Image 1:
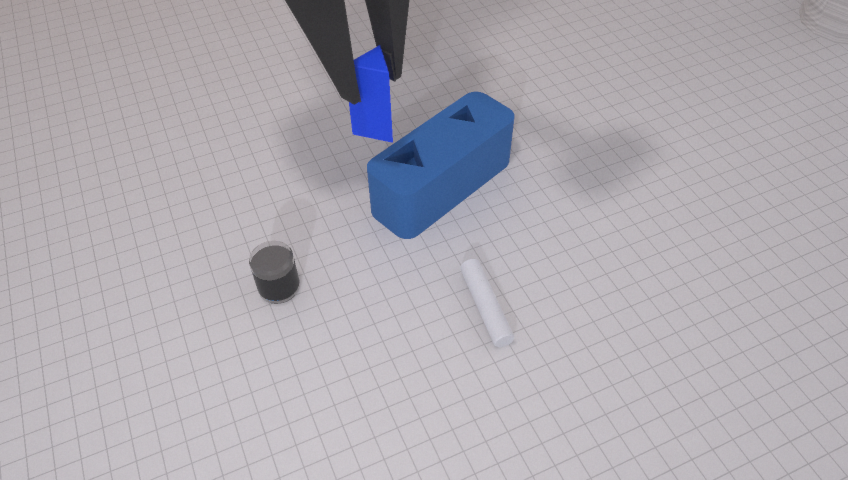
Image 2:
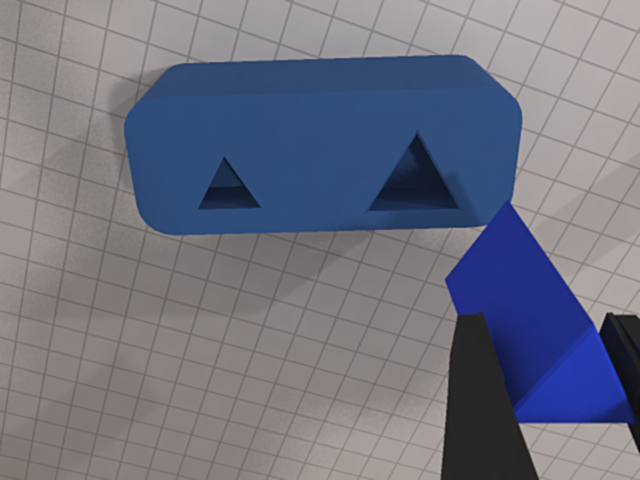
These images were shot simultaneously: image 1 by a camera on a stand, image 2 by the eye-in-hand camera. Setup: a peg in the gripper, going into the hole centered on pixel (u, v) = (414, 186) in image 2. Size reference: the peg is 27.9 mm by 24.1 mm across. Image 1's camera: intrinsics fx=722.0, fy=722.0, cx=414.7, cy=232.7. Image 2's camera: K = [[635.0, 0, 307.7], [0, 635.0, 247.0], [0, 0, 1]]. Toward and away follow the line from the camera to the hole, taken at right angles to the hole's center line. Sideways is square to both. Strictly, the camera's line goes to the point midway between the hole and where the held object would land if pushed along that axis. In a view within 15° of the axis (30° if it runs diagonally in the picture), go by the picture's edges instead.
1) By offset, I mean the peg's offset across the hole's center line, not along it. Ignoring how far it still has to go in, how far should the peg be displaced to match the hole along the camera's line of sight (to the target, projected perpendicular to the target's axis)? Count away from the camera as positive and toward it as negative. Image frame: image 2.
-15.3 mm
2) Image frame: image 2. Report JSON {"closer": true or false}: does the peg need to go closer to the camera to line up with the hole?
{"closer": true}
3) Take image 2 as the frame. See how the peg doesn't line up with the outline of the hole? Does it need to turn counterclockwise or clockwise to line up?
counterclockwise
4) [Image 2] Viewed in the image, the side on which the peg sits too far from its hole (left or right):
Right
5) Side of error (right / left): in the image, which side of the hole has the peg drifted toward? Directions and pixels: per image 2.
Right
